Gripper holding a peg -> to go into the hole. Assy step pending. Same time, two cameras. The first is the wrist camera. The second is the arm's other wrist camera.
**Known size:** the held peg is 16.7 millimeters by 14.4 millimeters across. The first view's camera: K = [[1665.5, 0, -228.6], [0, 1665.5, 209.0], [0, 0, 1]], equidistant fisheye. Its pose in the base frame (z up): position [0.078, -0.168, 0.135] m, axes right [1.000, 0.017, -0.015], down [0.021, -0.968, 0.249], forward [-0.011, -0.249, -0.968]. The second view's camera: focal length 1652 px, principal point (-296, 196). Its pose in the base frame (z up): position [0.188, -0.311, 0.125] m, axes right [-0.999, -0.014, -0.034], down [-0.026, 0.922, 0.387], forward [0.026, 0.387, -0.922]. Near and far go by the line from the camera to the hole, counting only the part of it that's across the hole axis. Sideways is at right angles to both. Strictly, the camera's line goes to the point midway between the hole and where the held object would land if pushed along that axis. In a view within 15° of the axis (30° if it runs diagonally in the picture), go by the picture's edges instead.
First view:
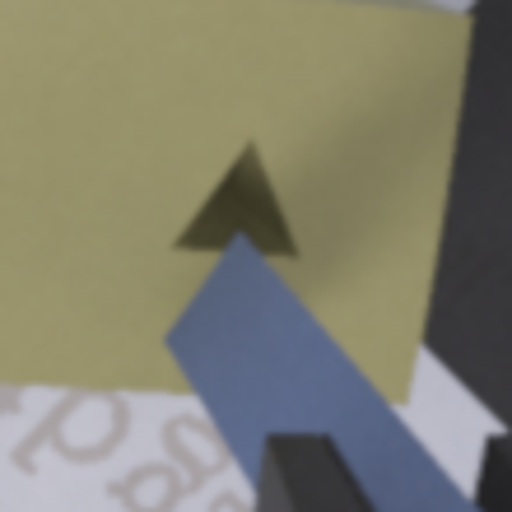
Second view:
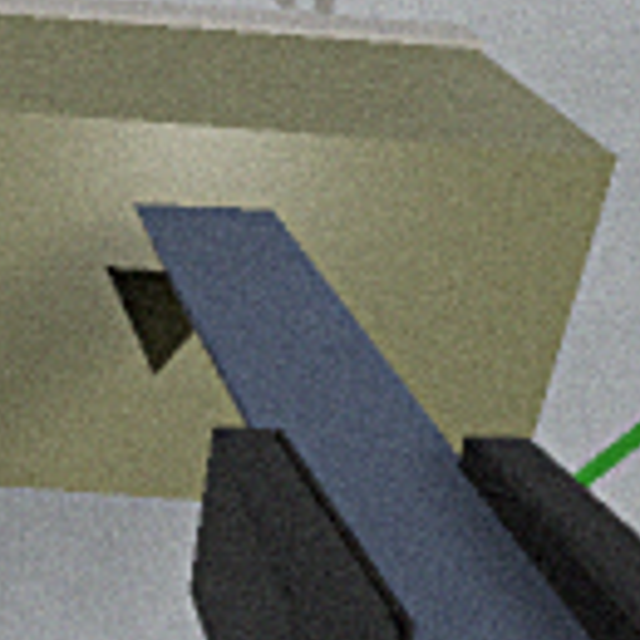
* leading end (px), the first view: (230, 304)
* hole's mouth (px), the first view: (241, 215)
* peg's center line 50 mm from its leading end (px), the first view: (355, 472)
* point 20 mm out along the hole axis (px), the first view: (285, 259)
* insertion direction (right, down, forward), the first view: [0.02, -0.25, 0.97]
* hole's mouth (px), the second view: (167, 307)
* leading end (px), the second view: (197, 243)
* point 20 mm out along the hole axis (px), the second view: (206, 385)
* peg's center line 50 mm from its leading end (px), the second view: (324, 452)
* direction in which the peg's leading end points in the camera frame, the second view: [0.04, -0.36, 0.93]
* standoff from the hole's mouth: 3.8 mm
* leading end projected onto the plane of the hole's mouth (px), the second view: (189, 230)
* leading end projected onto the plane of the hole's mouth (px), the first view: (223, 295)

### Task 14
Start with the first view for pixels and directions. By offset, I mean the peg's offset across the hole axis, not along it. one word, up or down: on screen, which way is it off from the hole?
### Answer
down

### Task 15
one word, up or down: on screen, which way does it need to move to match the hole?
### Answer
up

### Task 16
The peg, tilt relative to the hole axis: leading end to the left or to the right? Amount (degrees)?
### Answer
0°

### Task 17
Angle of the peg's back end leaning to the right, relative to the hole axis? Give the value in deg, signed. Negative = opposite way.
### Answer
0

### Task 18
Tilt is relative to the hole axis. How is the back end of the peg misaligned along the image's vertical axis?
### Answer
Tilted down

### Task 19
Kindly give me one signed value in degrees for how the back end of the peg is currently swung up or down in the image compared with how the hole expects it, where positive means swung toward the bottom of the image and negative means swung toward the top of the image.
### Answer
+2°
